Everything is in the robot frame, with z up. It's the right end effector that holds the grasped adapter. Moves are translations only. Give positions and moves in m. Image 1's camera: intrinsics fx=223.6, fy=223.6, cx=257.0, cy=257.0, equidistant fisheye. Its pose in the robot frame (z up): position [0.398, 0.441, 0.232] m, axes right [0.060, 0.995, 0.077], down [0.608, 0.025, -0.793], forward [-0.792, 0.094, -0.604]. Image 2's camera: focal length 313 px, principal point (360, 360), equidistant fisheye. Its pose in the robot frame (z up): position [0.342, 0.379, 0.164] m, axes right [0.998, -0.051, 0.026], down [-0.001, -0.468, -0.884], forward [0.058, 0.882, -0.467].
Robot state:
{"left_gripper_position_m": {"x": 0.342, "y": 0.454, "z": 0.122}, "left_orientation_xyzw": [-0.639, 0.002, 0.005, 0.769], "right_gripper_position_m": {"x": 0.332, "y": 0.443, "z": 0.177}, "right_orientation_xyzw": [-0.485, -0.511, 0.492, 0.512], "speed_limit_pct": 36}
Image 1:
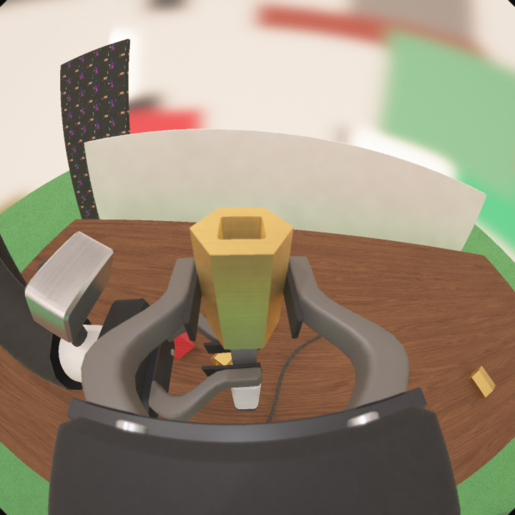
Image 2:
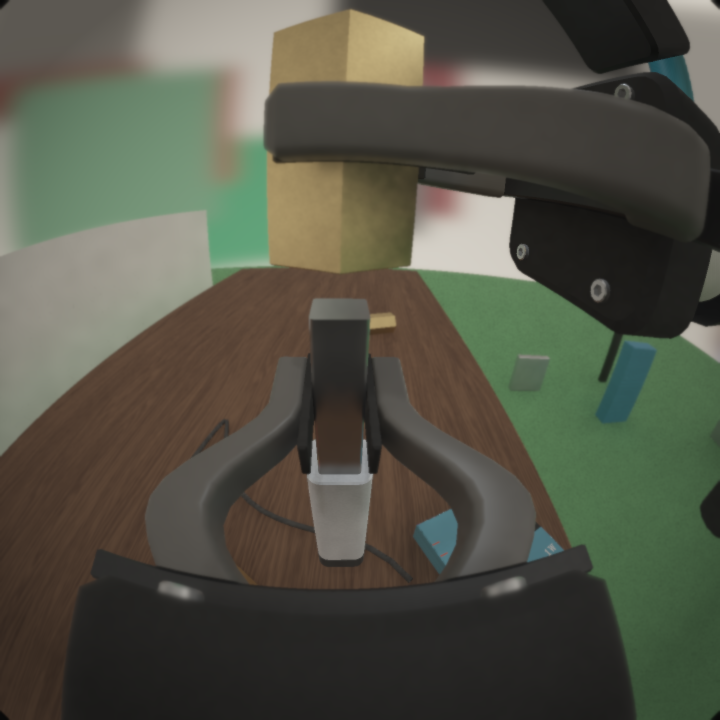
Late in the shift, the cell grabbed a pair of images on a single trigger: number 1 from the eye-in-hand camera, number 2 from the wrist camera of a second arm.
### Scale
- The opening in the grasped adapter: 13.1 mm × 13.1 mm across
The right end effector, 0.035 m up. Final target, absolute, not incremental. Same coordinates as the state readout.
{"x": 0.332, "y": 0.443, "z": 0.212}
